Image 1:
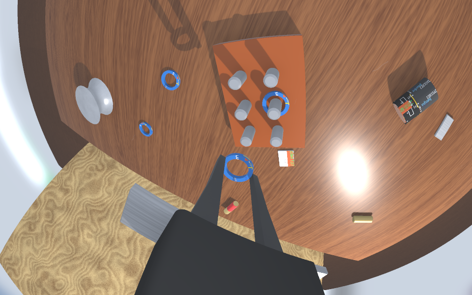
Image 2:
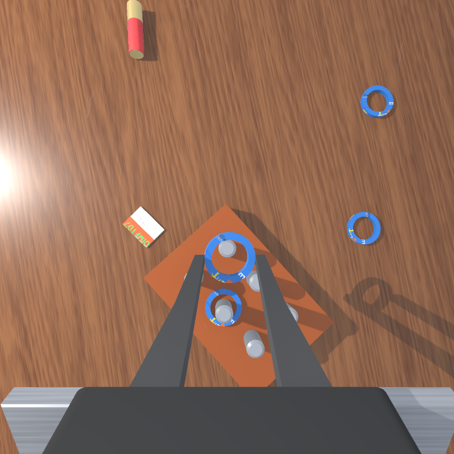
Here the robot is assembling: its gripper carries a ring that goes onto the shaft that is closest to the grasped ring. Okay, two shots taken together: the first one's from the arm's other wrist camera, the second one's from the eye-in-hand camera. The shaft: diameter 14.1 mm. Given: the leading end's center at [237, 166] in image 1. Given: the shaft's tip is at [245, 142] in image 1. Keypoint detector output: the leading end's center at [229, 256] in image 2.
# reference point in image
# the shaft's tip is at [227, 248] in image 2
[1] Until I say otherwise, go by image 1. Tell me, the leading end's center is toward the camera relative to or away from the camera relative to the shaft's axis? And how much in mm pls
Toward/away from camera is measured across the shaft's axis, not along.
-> Toward, 4.2 mm
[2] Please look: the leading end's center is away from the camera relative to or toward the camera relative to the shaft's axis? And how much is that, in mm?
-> Toward, 4.2 mm
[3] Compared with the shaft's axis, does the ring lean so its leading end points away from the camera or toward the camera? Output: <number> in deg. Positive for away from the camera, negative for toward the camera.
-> +10.8
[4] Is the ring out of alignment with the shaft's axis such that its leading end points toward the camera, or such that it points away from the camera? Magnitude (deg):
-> Away, 10.8°
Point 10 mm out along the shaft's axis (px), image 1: [243, 147]
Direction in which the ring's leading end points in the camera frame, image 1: [0.22, -0.46, 0.86]
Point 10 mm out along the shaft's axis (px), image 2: [227, 248]
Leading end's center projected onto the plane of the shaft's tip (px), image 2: [227, 254]
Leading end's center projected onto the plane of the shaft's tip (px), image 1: [247, 140]
